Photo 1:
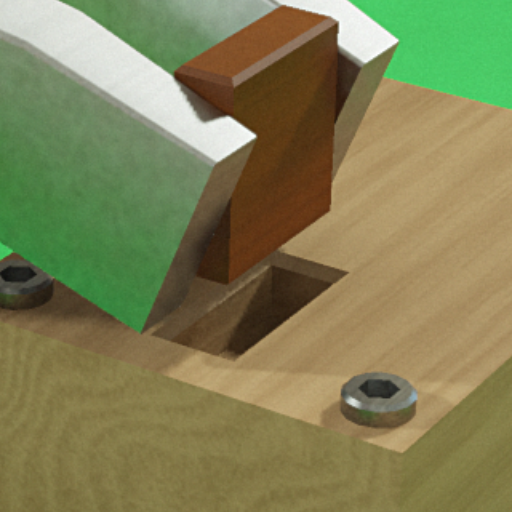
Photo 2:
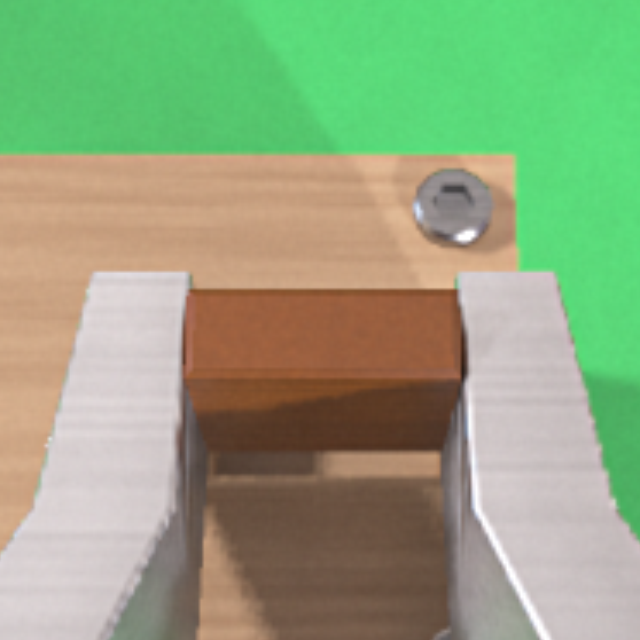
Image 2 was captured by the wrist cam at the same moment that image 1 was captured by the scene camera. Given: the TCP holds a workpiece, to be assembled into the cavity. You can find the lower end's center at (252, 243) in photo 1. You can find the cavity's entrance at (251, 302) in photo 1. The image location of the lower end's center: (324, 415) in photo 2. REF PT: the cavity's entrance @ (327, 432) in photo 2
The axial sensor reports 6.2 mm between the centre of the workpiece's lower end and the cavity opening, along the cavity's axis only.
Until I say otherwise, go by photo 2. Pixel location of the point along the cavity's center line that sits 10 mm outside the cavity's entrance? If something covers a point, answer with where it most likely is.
(327, 398)
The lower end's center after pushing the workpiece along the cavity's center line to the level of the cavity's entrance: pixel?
(324, 436)
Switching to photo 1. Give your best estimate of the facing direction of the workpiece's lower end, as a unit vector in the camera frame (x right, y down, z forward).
[0.00, 0.85, 0.52]
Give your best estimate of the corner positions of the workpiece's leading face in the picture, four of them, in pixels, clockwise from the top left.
(179, 271), (276, 203), (322, 216), (226, 285)
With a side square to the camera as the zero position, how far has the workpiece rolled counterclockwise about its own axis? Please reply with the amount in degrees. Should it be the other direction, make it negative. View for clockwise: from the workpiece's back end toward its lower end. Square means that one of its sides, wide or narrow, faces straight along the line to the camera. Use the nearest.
-31
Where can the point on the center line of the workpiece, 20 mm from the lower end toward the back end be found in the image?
(258, 44)
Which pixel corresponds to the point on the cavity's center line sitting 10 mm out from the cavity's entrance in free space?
(254, 208)
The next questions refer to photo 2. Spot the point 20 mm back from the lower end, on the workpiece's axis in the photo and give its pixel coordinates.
(323, 333)
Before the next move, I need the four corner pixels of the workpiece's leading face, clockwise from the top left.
(216, 385), (433, 384), (434, 447), (215, 447)
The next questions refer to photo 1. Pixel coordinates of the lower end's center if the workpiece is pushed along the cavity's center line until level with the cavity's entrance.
(250, 301)
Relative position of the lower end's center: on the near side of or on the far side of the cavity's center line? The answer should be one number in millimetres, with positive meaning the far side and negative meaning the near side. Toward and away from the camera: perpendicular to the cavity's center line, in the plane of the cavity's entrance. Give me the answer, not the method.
0
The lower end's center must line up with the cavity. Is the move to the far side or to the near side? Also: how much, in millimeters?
0 mm
